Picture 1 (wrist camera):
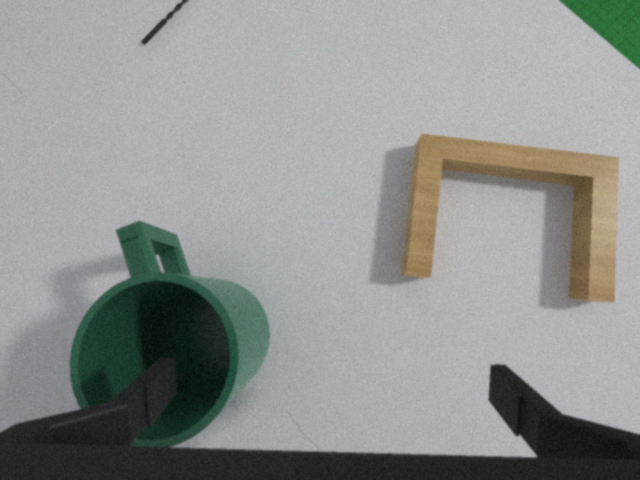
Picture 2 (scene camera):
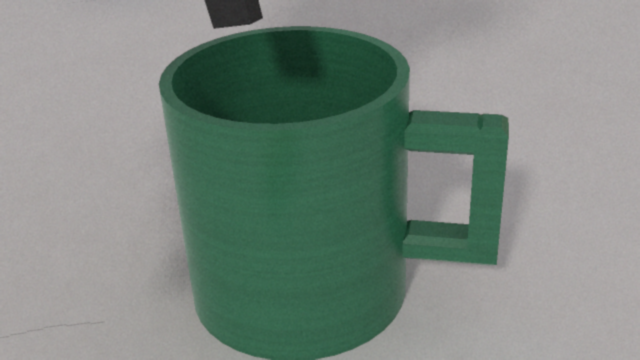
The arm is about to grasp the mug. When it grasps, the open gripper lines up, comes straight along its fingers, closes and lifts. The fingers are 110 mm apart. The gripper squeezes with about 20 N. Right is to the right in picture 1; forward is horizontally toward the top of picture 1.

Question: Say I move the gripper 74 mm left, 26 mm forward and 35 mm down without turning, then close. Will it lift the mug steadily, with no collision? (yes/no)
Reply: yes

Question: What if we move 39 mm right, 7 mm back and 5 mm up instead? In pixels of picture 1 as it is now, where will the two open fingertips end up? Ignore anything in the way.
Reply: (282, 400) and (616, 407)
